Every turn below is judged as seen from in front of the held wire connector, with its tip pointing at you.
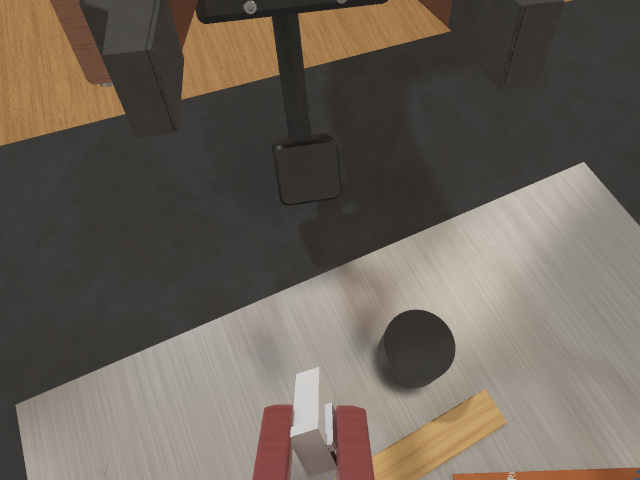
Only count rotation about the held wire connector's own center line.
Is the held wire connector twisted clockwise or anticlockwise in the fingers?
clockwise

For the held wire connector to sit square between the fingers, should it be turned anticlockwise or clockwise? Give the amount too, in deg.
22.5° anticlockwise
